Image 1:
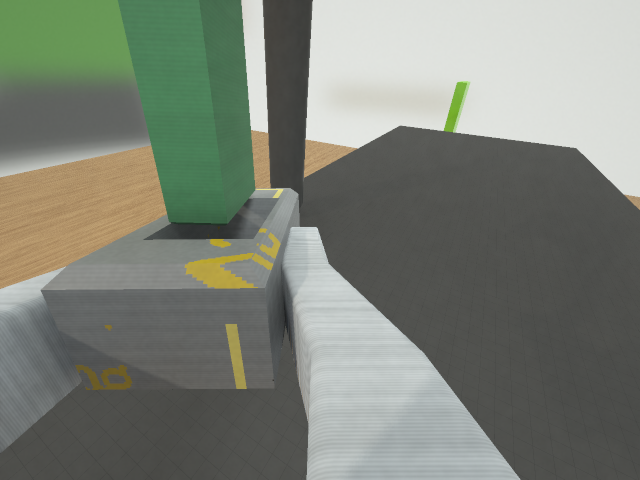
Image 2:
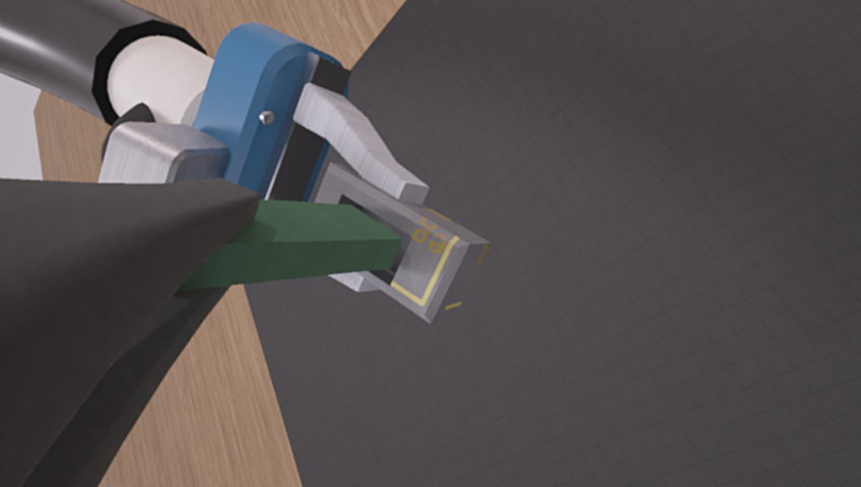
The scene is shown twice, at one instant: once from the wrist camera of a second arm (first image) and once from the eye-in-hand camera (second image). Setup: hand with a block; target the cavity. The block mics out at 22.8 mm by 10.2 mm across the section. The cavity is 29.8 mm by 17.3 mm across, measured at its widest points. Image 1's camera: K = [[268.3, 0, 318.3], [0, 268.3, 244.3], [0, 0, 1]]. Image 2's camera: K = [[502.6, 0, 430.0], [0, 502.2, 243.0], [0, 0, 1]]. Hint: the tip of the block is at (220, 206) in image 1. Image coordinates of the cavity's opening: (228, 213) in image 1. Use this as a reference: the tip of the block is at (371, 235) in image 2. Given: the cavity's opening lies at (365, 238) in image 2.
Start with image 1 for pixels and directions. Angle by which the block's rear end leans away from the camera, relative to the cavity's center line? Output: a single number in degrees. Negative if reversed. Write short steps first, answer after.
Leading end at (220, 206)
30 mm back along its center line: (196, 30)
If it were straight, that would be at (194, 34)
The difference has a component of 5.1 px towards the camera
At about 2.07 px/mm, that's 5.1 / 2.07 = 2.5 mm
Its rear end leans asin(2.5 / 30) = 5° that way, so its leading end points away from the camera
=> -5
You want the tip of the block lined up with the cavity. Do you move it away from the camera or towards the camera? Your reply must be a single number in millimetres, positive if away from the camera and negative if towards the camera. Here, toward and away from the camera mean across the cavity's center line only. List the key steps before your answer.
Image 1: leading end at (220, 206), cavity at (228, 213)
Image 2: leading end at (371, 235), cavity at (365, 238)
Let g be the gap along the axis, d the offset away from image 1's camera, and s the offset to the right in image 1
s ≈ -1.3 mm
In image 1 it looks 1.8 mm out along the axis: 0.97 g + 0.25 d = 1.8
In image 2 it looks -2.0 mm out along the axis: 0.58 g - 0.8 d + 0.13 s = -2.0
Solving: g = 1.1 mm, d = 3.1 mm
=> -3.1
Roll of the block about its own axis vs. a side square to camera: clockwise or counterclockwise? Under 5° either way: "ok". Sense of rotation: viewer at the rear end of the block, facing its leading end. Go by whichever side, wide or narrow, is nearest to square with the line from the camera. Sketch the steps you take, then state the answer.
Across its leading end, its midline runs from (199, 205) to (241, 206)
Square to the camera, that would run from (197, 207) to (241, 204)
So it's rolled about 20° clockwise
=> Clockwise
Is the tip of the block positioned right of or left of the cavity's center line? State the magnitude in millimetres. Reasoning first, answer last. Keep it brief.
Leading end at (220, 206), cavity at (228, 213)
Gap along the axis ≈ 1.1 mm
Pushed straight in, it lands at (221, 210)
Its miss has a component of 6.6 px left
Scale that way ≈ 5.0 px/mm
Offset = 6.6 / 5.0 = 1.3 mm
=> Left, 1.3 mm
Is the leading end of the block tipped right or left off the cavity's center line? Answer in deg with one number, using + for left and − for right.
+1
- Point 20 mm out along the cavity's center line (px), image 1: (213, 105)
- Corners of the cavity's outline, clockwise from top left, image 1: (142, 239), (213, 198), (279, 197), (253, 238)
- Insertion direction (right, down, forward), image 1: [0.01, 0.93, 0.37]
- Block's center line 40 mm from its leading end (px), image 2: (266, 237)
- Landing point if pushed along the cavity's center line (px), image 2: (373, 235)
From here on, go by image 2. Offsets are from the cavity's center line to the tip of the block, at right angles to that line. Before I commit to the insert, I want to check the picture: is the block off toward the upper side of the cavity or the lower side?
It's off toward the upper side in the picture.
